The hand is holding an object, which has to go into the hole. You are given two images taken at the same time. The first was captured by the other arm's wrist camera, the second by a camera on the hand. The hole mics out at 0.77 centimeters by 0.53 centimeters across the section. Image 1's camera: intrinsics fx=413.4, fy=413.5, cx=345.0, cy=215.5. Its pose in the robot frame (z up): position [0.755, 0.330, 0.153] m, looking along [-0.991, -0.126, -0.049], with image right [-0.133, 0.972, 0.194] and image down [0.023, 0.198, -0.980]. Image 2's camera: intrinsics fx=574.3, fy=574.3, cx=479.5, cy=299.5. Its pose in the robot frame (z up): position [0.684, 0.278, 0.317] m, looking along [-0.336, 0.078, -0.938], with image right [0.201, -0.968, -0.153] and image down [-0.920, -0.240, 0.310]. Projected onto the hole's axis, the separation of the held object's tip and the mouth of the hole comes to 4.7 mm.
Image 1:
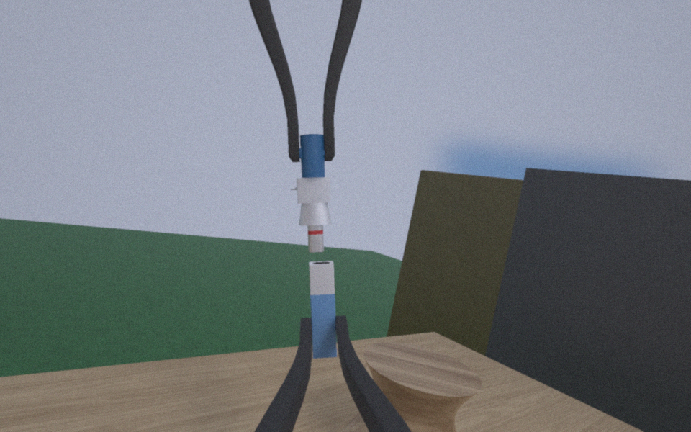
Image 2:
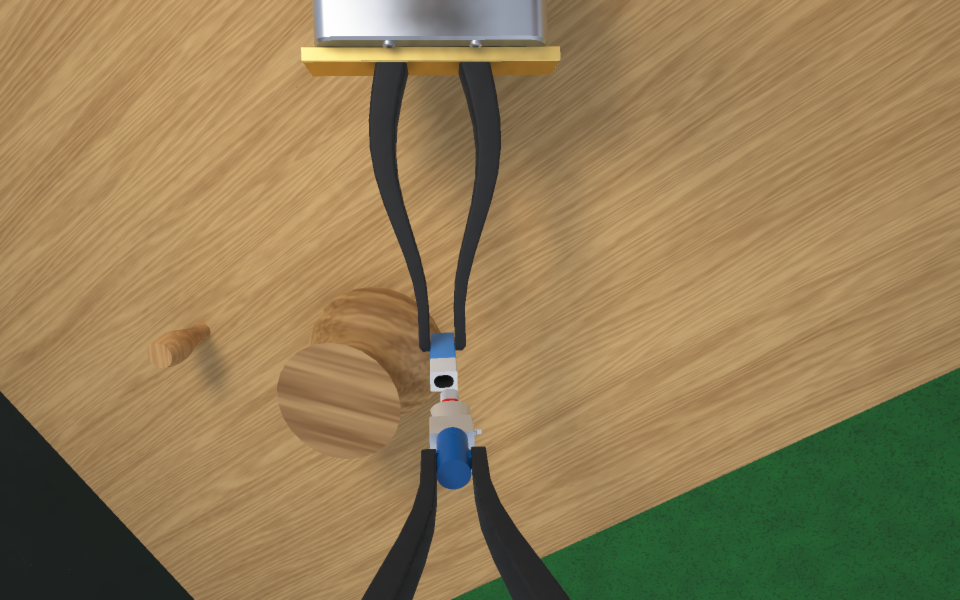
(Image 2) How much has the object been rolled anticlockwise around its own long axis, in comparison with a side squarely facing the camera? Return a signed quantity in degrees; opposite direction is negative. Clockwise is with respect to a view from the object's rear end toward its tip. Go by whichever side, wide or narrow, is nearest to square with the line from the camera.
-1
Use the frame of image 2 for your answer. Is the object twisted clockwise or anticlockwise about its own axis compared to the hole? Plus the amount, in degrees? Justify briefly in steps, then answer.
Across its tip, its midline runs from (440, 394) to (458, 393)
Matched to the hole, that would run from (440, 394) to (458, 393)
So it's rolled about 0°
Final answer: 0 deg
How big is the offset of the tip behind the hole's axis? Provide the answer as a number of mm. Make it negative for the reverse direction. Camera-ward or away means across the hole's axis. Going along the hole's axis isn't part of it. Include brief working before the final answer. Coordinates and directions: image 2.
Image 2: tip at (449, 394), hole at (443, 381)
Image 1: tip at (316, 251), hole at (321, 263)
Let g be the gap along the axis, d the offset away from image 2's camera, and s the offset to the right in image 2
s ≈ 1.9 mm
In image 2 it looks 4.9 mm out along the axis: 0.44 g + 0.9 d - 0.01 s = 4.9
In image 1 it looks 5.2 mm out along the axis: 0.98 g + 0.18 d = 5.2
Solving: g = 4.7 mm, d = 3.2 mm
Final answer: 3.2
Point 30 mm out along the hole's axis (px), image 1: (318, 194)
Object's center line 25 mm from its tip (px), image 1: (314, 194)
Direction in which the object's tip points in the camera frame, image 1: [0.03, 1.00, 0.07]
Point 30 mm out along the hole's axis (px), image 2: (445, 421)
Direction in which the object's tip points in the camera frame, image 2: [-0.08, -0.31, 0.95]
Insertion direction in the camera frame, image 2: [-0.08, -0.31, 0.95]
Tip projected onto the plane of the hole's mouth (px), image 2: (449, 388)
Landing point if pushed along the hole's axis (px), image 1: (316, 261)
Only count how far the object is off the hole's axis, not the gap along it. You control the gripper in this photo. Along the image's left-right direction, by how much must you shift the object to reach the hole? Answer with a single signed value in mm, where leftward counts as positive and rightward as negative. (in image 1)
-2.0 mm
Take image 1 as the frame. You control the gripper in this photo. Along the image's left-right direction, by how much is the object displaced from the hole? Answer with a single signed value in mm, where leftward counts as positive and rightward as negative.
+2.0 mm
